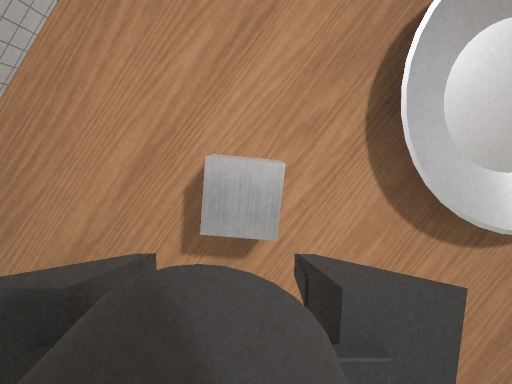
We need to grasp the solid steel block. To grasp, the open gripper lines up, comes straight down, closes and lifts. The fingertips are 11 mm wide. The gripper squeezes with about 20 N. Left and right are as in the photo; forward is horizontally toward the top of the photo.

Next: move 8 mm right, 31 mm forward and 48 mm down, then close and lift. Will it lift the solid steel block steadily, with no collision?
Yes

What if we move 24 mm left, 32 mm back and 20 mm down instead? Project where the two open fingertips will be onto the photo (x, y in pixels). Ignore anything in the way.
[126, 306] and [245, 306]
